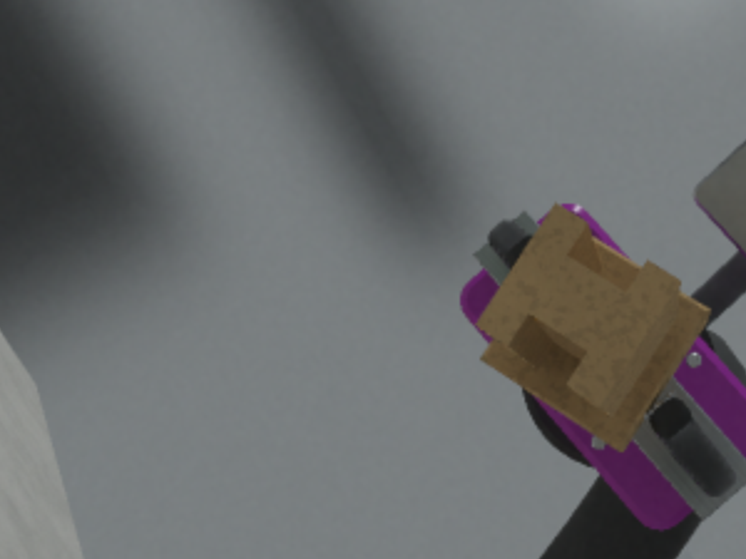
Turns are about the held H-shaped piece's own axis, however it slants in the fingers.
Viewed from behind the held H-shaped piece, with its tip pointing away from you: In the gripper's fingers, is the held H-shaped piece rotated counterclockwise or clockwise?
Clockwise
